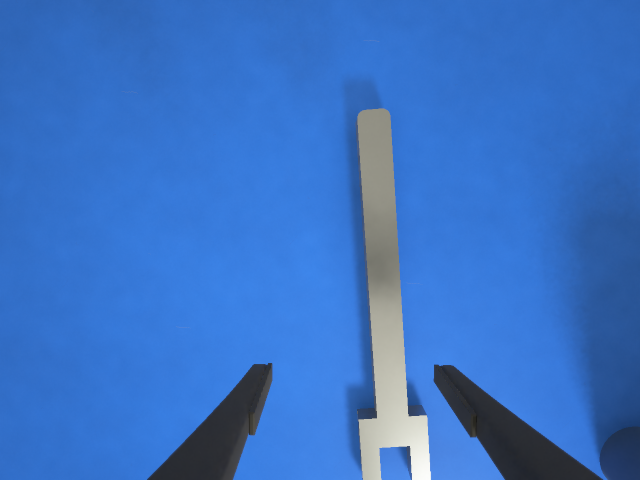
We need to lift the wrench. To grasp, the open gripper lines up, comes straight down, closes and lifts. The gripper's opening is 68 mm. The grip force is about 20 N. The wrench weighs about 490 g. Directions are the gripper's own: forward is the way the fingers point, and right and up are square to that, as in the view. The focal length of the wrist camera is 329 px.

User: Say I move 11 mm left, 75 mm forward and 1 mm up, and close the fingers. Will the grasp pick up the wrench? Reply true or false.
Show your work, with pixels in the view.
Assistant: Open fingertips: [273, 315] and [378, 316]
Their height above the table: 4 mm
Way in: a finger hits the wrench at [382, 324].
Answer: false

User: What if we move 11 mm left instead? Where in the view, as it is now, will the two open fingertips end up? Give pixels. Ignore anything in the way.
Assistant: [246, 371] and [407, 372]

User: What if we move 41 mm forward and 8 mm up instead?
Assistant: [284, 321] and [409, 321]
